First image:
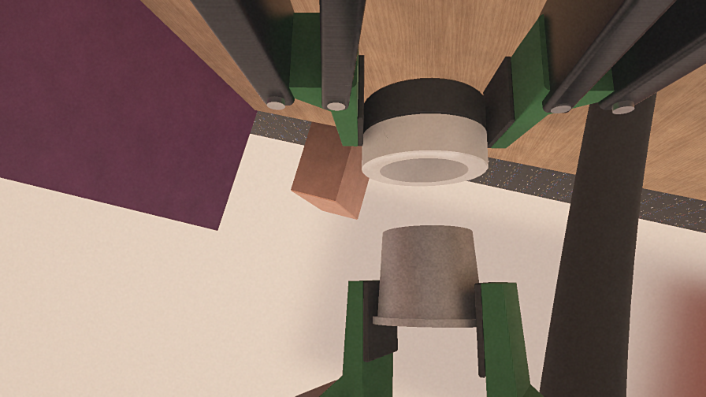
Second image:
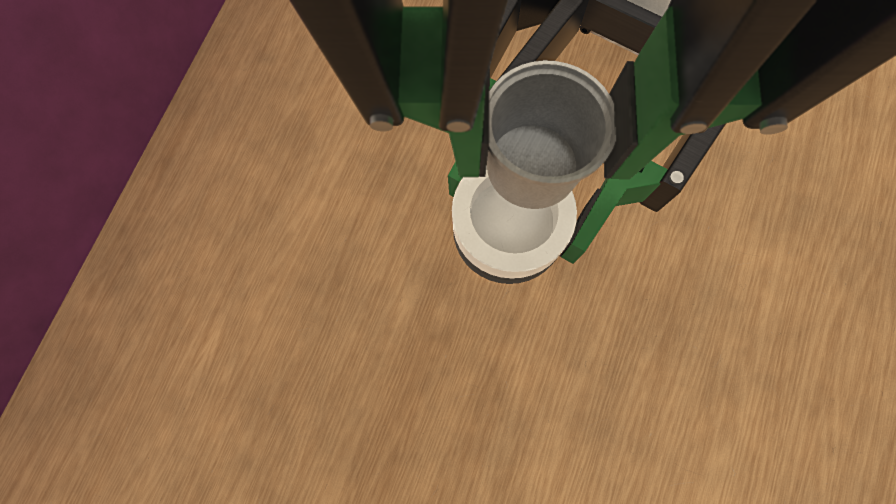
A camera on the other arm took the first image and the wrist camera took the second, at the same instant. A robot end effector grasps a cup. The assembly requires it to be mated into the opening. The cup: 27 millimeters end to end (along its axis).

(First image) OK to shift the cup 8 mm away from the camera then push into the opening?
Yes. It's already straight, so go ahead.
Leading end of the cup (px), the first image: [426, 233]
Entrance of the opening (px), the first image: [423, 171]
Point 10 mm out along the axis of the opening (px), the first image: [423, 200]
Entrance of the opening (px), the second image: [514, 210]
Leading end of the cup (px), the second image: [532, 165]
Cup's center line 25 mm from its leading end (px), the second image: [548, 124]
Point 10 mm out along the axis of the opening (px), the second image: [517, 200]
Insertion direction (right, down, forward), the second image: [0.03, 0.23, 0.97]
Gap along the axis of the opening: 22 mm
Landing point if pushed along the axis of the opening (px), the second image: [524, 191]
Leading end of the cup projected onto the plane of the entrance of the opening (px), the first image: [425, 165]
